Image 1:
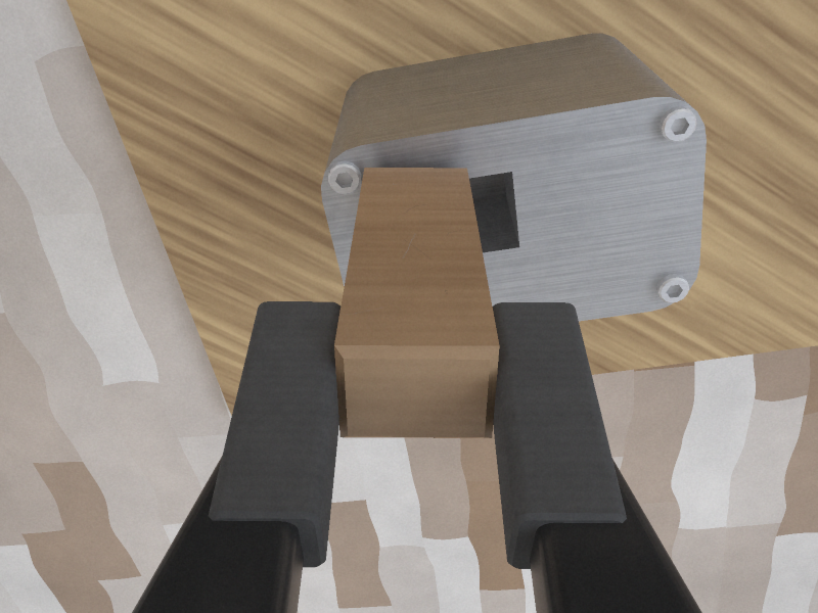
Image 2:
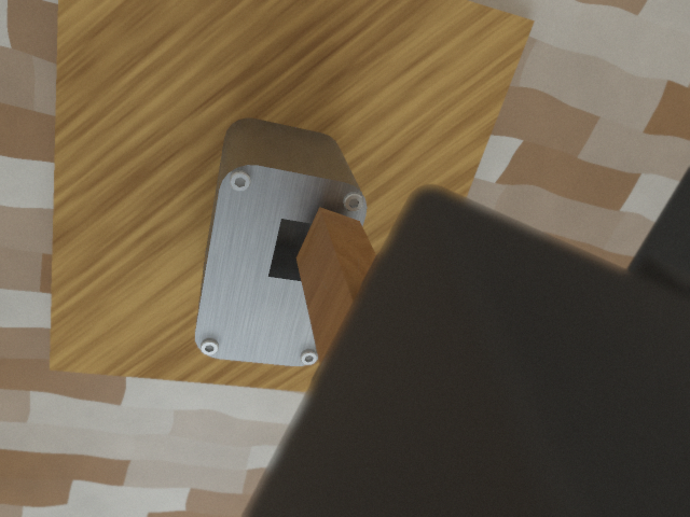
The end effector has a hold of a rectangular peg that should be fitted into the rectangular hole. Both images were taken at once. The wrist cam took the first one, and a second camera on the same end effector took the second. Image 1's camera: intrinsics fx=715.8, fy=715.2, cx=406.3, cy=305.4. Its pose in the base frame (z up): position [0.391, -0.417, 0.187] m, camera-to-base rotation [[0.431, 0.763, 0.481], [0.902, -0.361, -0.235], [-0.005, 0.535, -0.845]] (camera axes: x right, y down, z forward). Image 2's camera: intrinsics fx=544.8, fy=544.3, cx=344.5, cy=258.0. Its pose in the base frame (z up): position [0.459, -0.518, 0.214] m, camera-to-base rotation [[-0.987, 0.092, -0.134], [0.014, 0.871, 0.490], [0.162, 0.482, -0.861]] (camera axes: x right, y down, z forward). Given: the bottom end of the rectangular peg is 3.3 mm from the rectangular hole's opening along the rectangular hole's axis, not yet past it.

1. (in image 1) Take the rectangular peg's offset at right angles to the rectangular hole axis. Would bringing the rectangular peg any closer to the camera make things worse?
Yes
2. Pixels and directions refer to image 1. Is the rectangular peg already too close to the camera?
Yes
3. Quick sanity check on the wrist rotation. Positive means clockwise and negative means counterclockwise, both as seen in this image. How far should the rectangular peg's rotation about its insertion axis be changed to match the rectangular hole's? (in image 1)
-10°
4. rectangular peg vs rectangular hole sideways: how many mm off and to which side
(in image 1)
8.6 mm, left
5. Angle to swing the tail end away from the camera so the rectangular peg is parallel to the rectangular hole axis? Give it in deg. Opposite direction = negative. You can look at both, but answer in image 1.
1
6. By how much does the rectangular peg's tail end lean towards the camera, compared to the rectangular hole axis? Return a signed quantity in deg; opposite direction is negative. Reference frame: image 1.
1
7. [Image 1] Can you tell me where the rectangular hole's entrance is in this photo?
(461, 218)
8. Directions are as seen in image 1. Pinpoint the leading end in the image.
(415, 200)
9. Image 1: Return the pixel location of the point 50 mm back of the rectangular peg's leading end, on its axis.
(416, 351)
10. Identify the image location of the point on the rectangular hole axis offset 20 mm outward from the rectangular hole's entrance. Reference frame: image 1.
(468, 268)
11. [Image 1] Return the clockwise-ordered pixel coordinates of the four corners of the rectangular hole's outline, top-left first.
(401, 189), (512, 171), (519, 247), (414, 262)
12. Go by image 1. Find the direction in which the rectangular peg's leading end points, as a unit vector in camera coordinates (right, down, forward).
[0.01, -0.52, 0.86]
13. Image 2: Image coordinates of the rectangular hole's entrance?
(299, 252)
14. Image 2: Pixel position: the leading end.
(327, 238)
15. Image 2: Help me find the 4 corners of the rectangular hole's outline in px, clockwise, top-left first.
(281, 218), (331, 227), (316, 283), (268, 276)
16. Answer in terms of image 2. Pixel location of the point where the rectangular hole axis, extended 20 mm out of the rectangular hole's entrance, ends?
(305, 284)
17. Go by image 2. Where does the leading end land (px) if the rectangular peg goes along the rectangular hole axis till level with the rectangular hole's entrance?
(325, 233)
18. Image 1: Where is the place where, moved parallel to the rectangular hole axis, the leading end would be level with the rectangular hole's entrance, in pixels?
(415, 193)
